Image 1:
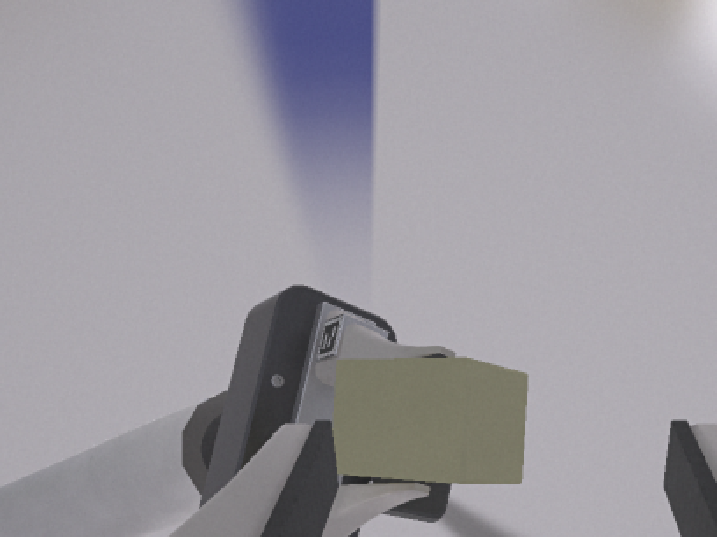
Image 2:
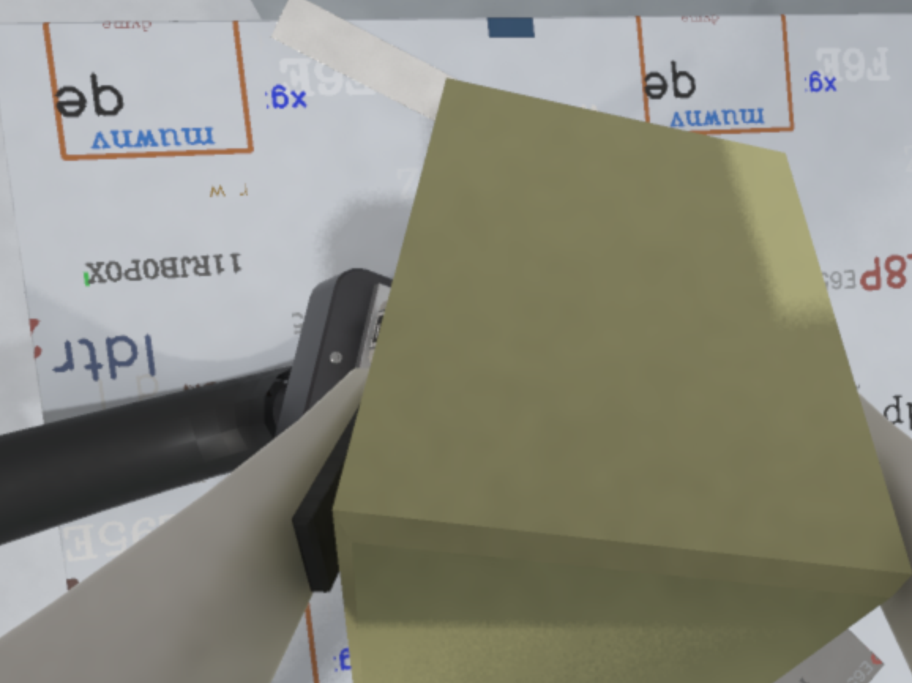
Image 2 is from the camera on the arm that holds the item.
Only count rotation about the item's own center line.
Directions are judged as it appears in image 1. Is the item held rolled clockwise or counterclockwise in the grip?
counterclockwise
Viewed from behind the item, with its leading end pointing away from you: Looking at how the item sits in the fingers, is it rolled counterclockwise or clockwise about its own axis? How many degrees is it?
13.1 degrees clockwise
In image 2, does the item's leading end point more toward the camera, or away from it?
away
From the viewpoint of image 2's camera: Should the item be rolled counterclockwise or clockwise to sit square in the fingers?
counterclockwise
